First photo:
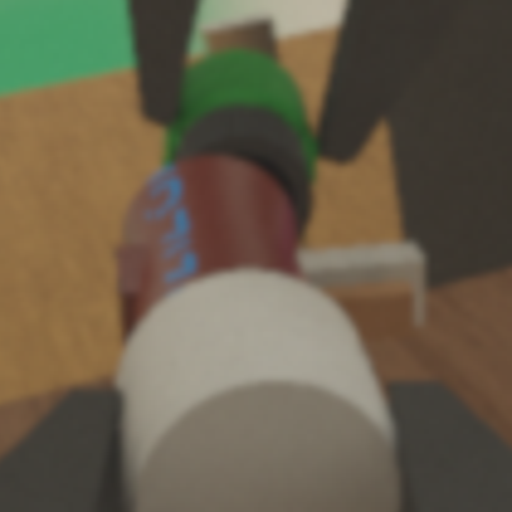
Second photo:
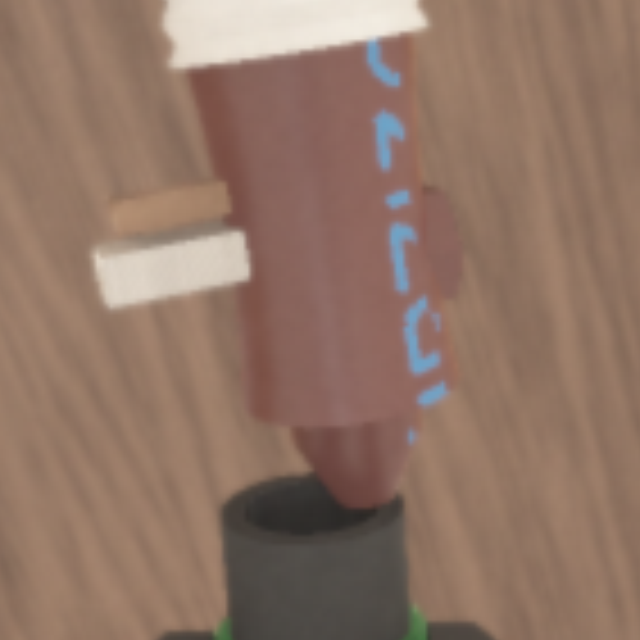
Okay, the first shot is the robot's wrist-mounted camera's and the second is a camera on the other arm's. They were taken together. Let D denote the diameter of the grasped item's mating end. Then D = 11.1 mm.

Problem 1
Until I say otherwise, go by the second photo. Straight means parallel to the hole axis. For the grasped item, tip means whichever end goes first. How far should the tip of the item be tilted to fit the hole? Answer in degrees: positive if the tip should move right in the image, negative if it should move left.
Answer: -5°
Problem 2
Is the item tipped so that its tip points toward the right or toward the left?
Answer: Its tip points toward the right.
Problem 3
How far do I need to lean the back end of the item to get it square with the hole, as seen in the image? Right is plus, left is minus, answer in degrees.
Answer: 5°
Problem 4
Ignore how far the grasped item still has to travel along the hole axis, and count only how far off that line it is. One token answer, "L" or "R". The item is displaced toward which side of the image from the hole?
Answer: R
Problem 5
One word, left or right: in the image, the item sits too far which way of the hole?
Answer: right
